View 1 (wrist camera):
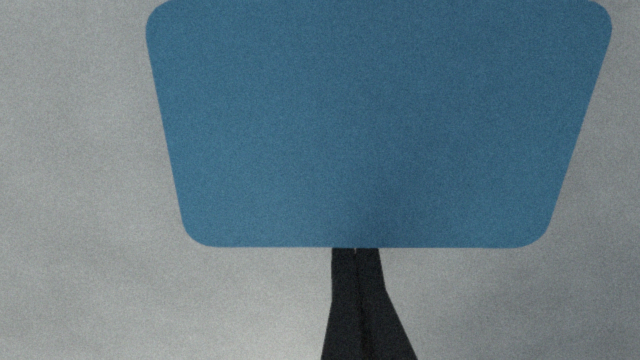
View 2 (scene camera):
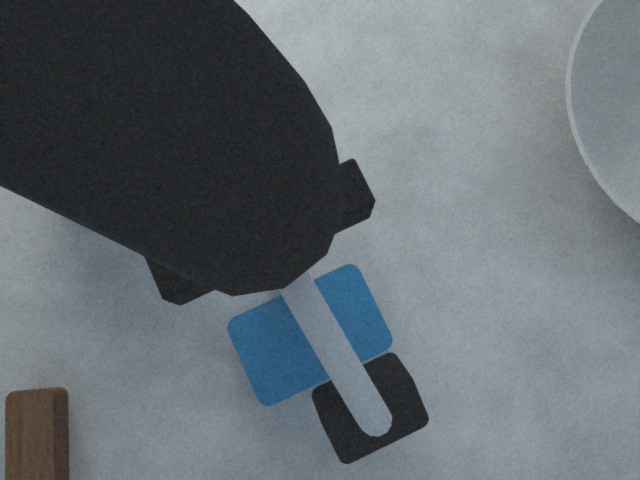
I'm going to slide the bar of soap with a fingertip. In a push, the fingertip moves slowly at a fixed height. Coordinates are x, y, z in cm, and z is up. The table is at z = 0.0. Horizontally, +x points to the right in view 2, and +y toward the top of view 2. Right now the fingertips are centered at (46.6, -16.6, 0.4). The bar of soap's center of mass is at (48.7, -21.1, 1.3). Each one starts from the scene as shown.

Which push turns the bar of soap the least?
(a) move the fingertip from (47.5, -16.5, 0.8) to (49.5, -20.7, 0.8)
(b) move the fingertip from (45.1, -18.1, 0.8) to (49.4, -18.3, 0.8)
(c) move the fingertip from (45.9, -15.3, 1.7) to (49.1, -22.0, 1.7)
(c)

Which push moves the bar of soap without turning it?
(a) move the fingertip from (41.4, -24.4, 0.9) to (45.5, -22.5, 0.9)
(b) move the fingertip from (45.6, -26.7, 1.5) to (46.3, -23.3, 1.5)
(a)

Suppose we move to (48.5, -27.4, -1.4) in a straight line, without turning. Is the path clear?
No

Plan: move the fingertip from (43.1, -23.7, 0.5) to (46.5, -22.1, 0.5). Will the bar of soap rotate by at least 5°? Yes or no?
No

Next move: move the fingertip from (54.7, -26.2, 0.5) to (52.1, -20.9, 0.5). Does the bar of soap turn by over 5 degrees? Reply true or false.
true

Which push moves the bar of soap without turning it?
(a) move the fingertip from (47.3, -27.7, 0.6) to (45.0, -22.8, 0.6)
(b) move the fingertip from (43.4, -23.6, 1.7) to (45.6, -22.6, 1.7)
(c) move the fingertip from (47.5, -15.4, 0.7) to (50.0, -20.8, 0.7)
(b)
